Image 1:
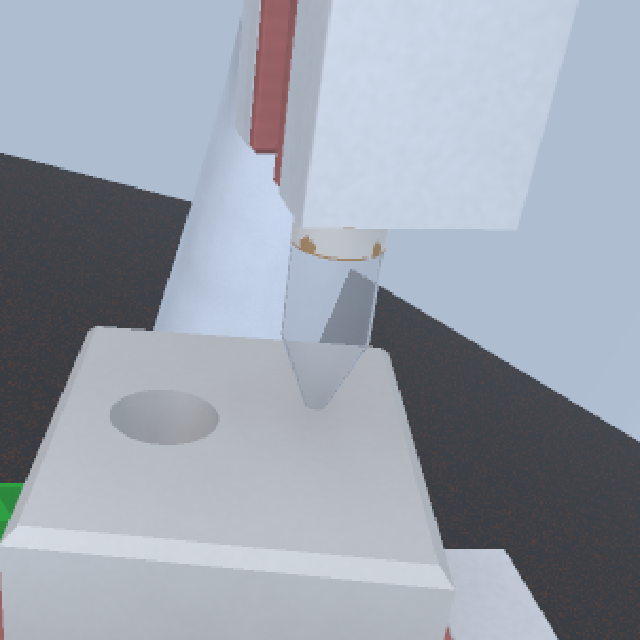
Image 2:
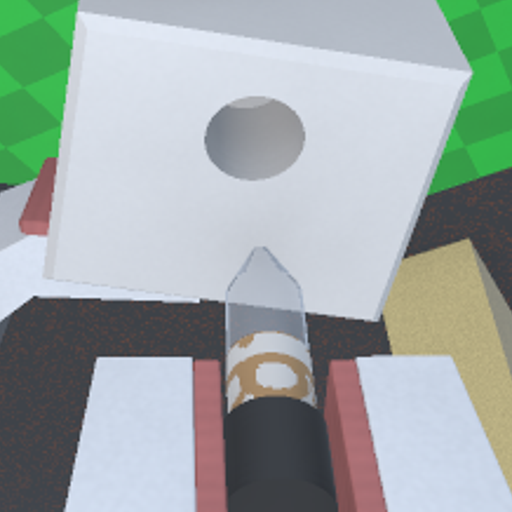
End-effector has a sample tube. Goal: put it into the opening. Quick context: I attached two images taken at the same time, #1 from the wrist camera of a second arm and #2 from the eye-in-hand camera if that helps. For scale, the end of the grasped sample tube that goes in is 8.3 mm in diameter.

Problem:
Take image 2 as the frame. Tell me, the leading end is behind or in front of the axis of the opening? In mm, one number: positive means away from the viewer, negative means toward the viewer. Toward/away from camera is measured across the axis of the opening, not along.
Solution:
15.1
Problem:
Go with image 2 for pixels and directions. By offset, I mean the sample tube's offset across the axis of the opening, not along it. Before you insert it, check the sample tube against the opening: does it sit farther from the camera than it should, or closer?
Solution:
Farther
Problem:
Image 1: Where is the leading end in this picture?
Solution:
(315, 404)
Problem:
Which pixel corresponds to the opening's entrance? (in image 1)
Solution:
(164, 415)
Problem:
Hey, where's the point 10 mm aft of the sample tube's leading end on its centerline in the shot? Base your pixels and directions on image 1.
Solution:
(328, 313)
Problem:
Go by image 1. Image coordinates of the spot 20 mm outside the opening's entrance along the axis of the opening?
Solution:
(172, 216)
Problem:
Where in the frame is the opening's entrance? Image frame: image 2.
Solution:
(254, 139)
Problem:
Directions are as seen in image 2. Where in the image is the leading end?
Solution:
(260, 253)
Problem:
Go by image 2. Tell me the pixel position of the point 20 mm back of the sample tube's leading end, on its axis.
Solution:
(270, 385)
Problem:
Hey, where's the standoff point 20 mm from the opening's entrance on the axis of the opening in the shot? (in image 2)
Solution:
(269, 261)
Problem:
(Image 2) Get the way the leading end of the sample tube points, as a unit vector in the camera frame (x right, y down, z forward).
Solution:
[0.02, -0.54, 0.84]
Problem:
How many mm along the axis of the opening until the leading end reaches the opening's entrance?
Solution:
0.5 mm
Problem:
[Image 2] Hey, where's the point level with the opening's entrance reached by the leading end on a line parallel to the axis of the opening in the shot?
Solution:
(260, 250)
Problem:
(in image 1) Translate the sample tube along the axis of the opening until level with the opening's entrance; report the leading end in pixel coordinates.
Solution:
(314, 408)
